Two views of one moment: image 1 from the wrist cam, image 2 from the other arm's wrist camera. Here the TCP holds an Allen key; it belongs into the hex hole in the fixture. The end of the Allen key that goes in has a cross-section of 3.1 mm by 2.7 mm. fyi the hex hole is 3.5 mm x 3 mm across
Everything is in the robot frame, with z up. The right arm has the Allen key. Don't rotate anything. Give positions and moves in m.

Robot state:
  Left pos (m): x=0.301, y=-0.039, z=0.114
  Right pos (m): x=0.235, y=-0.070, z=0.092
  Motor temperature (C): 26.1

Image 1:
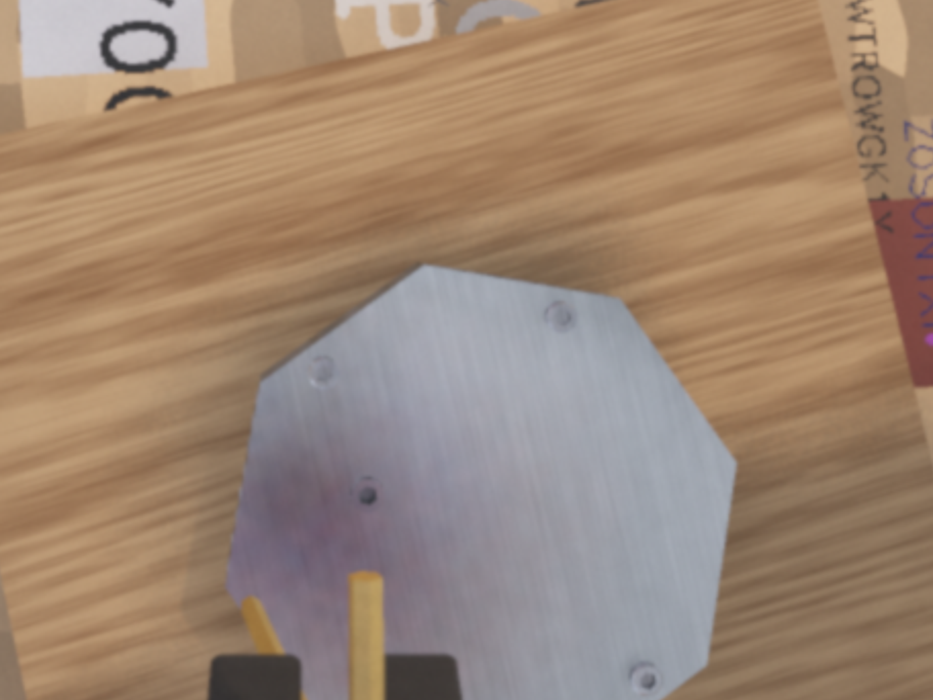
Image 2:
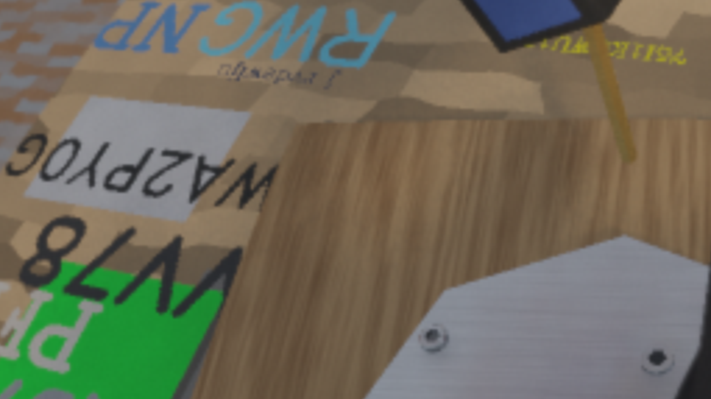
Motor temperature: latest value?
26.1 C

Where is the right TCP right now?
x=0.235, y=-0.070, z=0.092
